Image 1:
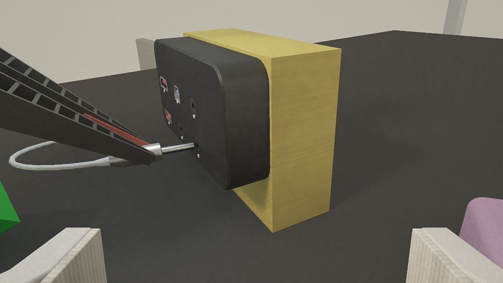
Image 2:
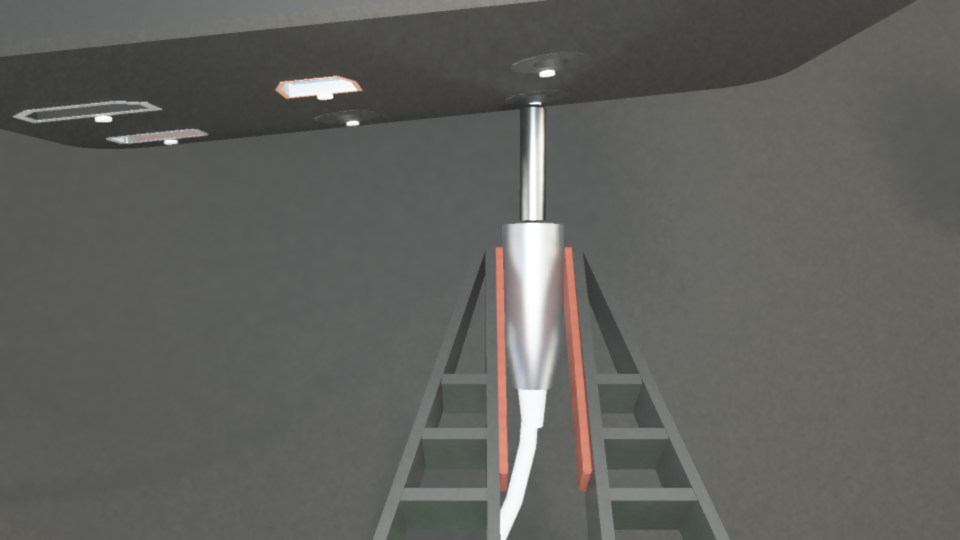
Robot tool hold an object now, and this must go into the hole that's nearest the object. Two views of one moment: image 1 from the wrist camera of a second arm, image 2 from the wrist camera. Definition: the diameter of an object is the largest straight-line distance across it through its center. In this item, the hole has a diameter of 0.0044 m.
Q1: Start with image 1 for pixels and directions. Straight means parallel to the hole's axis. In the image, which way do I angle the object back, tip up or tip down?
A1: Tip up
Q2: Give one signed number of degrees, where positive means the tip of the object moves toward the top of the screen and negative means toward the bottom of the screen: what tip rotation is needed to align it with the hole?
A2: 3
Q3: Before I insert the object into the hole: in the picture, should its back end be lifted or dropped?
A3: Dropped
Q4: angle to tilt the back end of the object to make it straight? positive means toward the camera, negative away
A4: +5°
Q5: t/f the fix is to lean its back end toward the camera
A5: true
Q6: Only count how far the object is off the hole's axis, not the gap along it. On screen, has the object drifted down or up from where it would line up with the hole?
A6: Up
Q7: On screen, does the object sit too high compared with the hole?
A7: Yes
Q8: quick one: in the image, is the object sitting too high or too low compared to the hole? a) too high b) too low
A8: a
